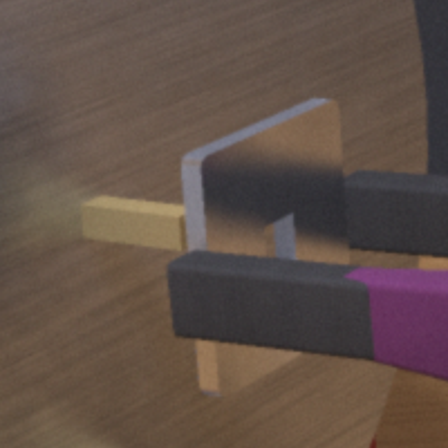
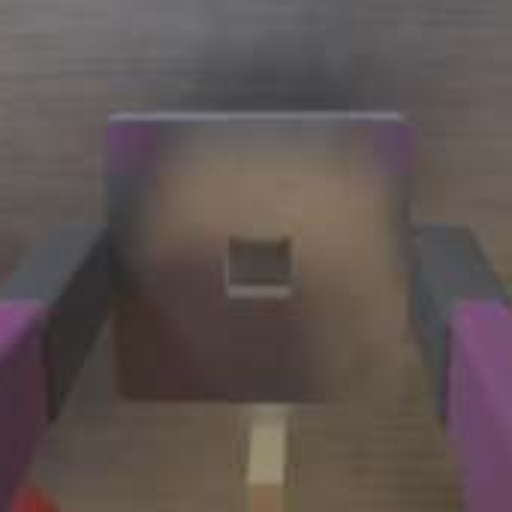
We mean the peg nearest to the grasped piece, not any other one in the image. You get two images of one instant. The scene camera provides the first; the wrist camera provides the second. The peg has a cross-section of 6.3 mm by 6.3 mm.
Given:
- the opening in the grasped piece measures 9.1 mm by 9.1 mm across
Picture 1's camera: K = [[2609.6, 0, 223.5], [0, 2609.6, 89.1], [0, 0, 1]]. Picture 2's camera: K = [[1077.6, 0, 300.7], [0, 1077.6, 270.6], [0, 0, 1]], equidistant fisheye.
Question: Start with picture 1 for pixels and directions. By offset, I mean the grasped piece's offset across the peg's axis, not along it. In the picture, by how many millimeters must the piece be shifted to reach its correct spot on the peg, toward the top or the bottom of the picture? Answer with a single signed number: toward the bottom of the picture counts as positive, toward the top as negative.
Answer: -0.8 mm
